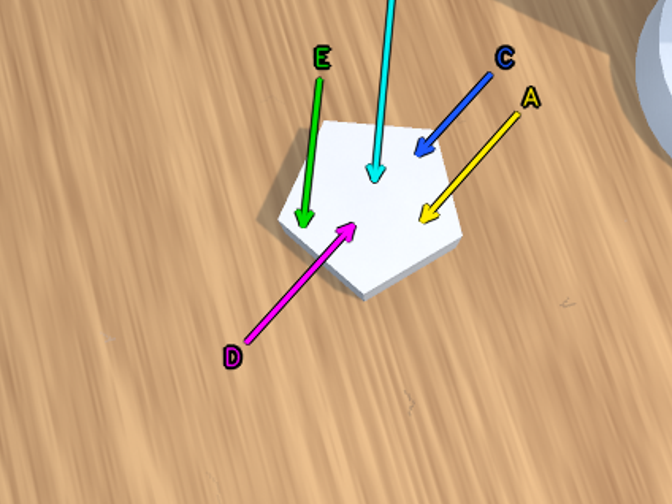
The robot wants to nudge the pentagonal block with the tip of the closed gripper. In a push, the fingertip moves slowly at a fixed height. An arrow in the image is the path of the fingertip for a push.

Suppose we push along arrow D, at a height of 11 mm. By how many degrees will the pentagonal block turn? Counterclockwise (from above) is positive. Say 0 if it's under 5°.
0
